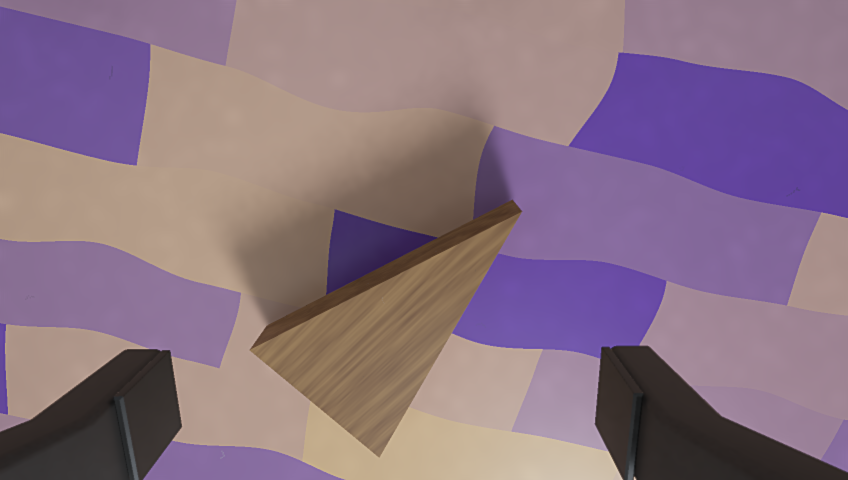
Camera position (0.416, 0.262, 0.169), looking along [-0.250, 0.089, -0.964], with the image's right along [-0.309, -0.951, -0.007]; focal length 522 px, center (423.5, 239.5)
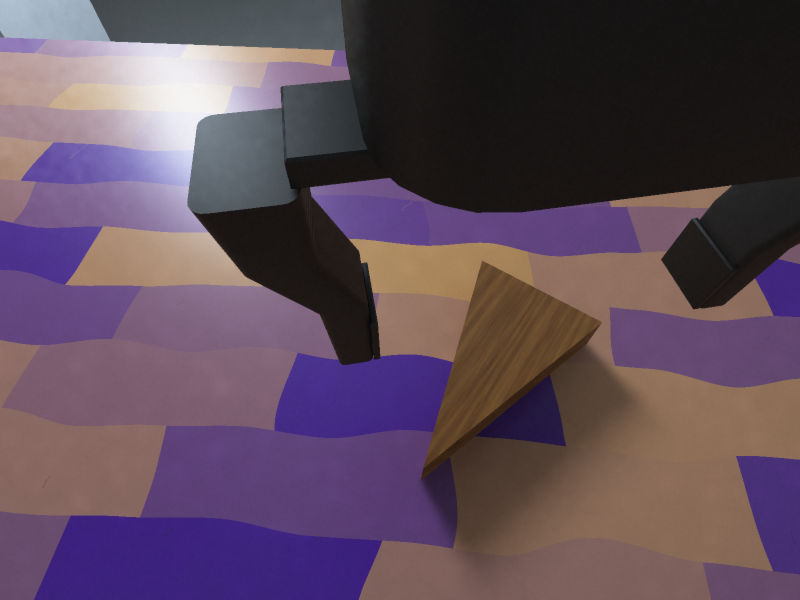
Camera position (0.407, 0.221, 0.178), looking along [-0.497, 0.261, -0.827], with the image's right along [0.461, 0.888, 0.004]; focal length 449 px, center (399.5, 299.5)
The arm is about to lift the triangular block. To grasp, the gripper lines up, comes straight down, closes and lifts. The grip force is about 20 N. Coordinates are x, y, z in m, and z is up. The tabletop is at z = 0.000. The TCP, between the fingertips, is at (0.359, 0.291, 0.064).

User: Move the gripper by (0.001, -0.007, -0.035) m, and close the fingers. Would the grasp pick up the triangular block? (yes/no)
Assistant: no

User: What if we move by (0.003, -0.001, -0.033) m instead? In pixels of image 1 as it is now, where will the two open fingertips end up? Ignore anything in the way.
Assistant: (228, 319) and (561, 316)

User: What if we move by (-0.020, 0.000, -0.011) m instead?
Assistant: (230, 429) and (600, 427)

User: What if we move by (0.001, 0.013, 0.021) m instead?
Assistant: (62, 462) and (565, 460)
